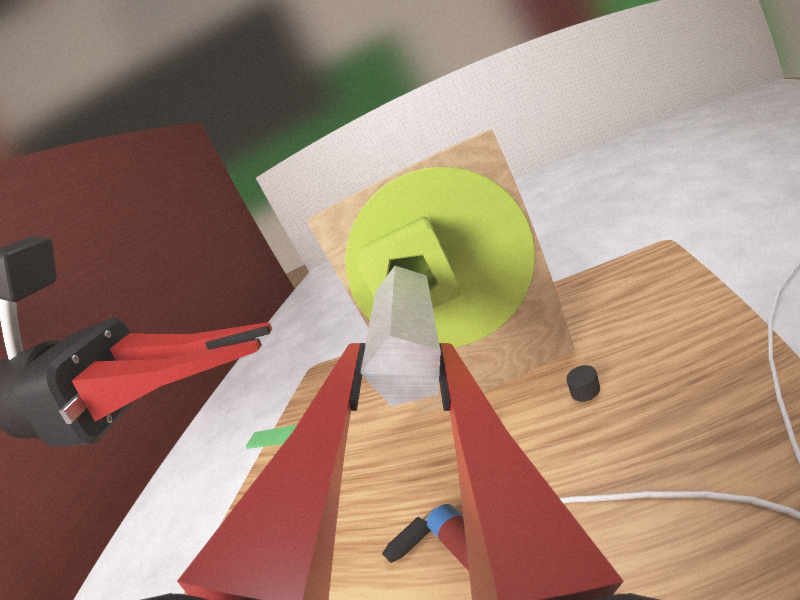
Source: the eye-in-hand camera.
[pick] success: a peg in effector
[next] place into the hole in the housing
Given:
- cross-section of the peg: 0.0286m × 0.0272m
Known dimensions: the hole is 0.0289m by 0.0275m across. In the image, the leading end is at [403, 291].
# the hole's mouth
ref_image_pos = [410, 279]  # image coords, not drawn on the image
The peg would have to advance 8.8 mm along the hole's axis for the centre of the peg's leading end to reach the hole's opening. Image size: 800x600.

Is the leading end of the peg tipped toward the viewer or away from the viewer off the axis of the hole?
Away
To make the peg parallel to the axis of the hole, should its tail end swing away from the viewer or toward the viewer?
Away
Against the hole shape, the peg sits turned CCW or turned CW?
CW
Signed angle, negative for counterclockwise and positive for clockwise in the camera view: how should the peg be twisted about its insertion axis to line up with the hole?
-26°
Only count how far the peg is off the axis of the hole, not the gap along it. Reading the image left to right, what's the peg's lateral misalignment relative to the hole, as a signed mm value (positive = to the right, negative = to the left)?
-4 mm
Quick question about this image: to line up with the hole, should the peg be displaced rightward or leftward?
It should be displaced rightward.
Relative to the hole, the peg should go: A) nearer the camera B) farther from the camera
A
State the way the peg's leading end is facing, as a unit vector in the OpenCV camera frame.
[0.01, -0.33, 0.94]
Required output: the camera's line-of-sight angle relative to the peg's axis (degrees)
19
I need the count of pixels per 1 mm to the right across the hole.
1.8
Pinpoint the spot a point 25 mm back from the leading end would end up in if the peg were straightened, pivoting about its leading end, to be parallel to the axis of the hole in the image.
[404, 310]
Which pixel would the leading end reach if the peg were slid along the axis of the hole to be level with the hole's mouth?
[403, 285]
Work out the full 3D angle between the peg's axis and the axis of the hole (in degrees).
2
